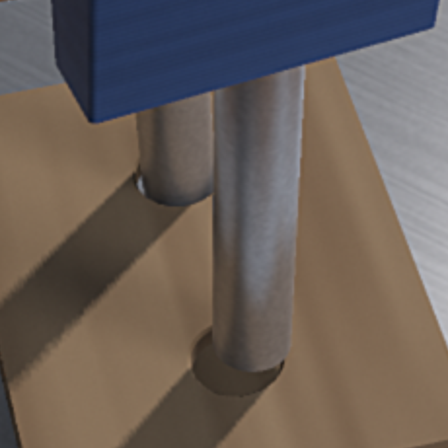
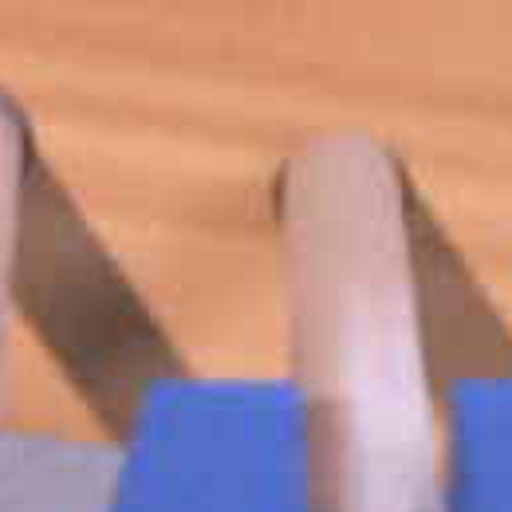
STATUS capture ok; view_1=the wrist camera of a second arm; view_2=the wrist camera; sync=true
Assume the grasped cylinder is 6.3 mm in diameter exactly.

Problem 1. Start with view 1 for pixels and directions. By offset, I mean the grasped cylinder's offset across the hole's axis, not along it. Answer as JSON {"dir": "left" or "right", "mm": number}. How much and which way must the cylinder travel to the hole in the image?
{"dir": "left", "mm": 1.3}
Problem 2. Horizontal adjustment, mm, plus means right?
-1.3 mm
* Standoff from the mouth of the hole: 0.3 mm
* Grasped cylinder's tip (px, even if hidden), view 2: (340, 177)
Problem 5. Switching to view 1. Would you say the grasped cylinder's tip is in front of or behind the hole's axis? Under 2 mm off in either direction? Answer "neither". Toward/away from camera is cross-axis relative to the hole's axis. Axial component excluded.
neither
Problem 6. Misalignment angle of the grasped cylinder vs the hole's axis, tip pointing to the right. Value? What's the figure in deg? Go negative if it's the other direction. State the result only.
-2.4
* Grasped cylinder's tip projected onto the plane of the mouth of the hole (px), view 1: (251, 350)
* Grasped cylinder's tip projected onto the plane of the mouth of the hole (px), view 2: (339, 175)
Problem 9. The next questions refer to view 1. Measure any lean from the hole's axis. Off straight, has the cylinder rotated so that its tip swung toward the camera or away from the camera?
Toward the camera
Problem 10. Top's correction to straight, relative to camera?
2.3° toward the camera.
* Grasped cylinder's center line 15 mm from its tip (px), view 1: (255, 215)
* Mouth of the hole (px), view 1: (235, 357)
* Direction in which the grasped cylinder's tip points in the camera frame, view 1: [-0.03, 0.60, 0.80]
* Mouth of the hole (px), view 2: (341, 197)
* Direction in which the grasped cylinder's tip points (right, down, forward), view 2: [0.00, -0.48, 0.88]
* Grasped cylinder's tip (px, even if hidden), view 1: (251, 348)
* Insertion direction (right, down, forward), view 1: [0.01, 0.57, 0.82]
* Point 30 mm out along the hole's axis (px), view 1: (222, 83)
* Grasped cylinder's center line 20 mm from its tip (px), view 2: (354, 349)
